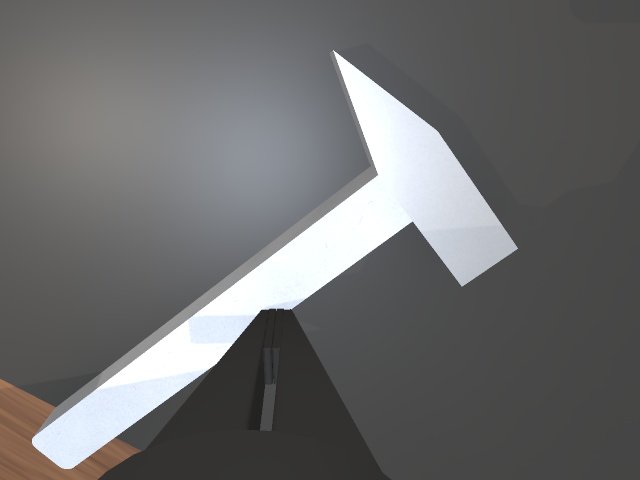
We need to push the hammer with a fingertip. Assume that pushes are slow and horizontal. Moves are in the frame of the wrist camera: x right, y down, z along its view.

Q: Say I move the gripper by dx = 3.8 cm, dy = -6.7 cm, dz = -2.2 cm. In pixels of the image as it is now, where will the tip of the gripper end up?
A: (402, 103)

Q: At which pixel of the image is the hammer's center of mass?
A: (397, 199)

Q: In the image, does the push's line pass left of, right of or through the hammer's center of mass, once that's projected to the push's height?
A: Left of it

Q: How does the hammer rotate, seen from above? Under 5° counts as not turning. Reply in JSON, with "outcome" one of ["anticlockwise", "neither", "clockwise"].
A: {"outcome": "clockwise"}
